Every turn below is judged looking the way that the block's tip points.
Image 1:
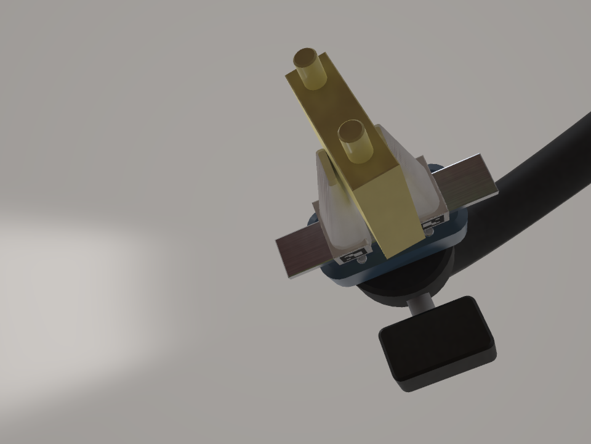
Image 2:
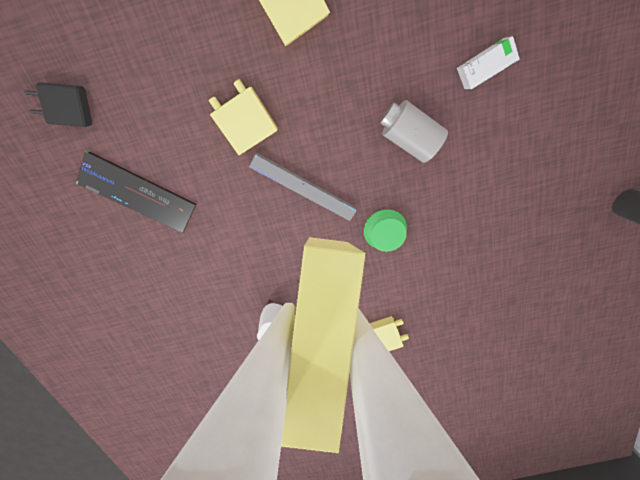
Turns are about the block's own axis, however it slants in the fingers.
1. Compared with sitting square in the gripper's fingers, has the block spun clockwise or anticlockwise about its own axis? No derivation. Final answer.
Clockwise
